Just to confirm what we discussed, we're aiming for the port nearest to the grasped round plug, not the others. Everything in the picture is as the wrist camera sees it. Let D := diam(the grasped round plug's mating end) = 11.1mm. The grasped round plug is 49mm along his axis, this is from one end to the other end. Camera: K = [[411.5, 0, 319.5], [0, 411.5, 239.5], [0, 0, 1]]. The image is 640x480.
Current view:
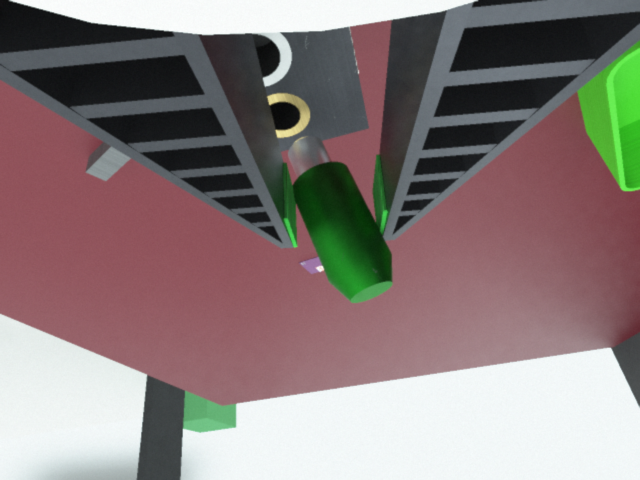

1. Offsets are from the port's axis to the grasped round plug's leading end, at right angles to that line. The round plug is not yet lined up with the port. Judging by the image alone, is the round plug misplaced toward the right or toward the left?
Toward the right
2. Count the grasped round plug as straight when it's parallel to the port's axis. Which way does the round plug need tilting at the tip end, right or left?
Right
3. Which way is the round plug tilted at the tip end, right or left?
Left
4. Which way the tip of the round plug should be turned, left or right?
It should be turned to the right.
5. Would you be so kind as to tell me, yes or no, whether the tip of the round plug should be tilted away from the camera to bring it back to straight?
Yes
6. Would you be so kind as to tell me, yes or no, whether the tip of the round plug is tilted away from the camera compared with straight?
No
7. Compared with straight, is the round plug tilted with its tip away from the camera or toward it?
It's tilted with its tip toward the camera.
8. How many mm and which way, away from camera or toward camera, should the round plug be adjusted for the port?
3 mm toward the camera.
